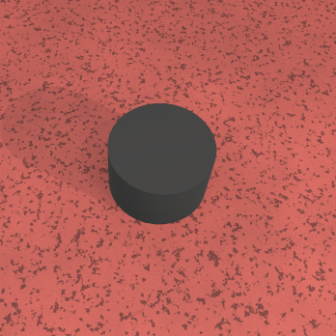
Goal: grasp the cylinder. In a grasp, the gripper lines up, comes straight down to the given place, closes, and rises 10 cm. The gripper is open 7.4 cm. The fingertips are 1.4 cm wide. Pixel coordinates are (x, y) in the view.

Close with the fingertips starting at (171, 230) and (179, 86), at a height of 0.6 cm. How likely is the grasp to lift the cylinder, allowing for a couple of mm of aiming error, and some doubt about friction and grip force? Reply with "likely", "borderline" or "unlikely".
likely
